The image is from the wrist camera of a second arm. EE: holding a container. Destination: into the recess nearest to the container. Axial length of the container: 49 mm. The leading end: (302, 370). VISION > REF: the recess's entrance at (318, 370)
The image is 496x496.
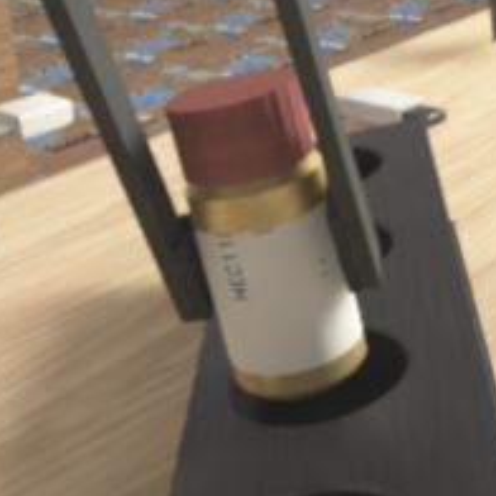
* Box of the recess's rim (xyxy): [232, 324, 406, 423]
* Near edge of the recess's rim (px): (332, 417)
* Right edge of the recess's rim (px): (404, 346)

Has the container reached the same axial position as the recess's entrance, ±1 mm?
Yes
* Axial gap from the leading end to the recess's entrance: 0.6 mm
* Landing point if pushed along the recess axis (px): (303, 373)
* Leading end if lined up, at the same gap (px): (317, 367)

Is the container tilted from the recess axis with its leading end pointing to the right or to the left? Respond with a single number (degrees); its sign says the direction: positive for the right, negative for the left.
-2

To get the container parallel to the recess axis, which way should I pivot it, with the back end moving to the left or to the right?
Left
